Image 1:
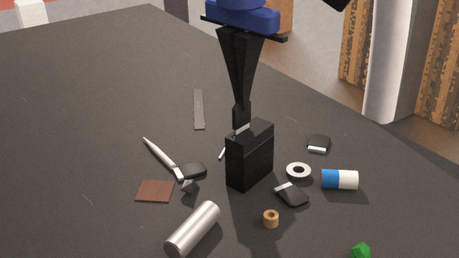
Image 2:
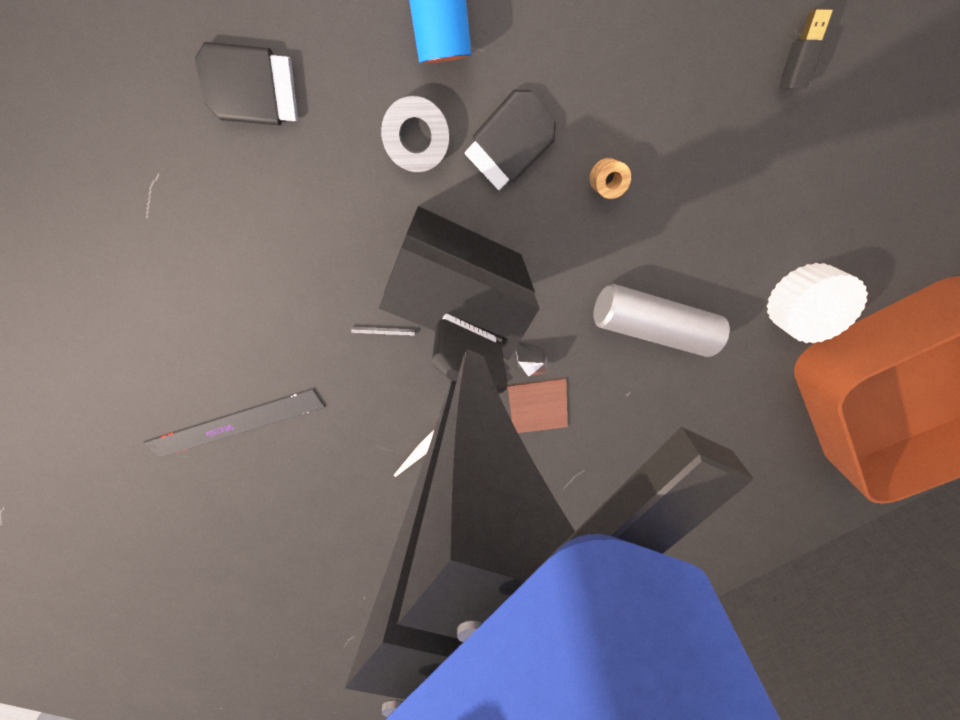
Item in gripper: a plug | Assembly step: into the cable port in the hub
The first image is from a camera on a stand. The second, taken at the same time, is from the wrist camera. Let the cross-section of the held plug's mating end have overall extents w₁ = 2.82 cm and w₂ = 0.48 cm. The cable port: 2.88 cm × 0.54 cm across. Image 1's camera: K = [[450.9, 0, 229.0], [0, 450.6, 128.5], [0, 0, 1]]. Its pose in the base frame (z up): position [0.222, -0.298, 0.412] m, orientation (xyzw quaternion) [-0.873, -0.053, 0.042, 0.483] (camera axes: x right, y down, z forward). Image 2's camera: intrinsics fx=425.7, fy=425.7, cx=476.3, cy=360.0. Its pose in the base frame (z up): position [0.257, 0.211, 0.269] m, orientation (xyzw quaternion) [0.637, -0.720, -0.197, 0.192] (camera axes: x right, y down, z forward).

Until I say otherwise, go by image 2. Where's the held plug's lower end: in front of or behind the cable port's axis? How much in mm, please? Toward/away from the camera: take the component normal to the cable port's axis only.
in front, 3.2 mm

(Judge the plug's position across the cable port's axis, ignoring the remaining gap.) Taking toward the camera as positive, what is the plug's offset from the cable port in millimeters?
3.2 mm

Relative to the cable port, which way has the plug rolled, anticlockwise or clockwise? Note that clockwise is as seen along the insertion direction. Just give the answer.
clockwise

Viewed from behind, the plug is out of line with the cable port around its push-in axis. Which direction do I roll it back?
Counterclockwise

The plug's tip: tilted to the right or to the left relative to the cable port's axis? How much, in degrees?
0 deg

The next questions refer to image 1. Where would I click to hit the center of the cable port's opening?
(238, 133)

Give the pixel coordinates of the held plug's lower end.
(241, 130)

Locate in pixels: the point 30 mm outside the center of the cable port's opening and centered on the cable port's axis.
(238, 114)

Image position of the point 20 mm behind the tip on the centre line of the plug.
(241, 117)

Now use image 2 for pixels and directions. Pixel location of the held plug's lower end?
(469, 329)

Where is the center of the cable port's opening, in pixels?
(481, 333)

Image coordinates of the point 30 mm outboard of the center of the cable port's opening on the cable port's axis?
(484, 365)

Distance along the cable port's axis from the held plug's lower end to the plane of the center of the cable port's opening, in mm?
1.0 mm

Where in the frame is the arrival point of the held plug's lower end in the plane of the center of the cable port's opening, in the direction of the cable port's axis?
(469, 328)

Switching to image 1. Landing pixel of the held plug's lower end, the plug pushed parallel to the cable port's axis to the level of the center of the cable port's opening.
(241, 131)

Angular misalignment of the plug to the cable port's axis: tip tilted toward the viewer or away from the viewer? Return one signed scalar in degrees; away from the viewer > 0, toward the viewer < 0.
0

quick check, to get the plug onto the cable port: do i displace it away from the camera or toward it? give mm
toward the camera, 5.2 mm
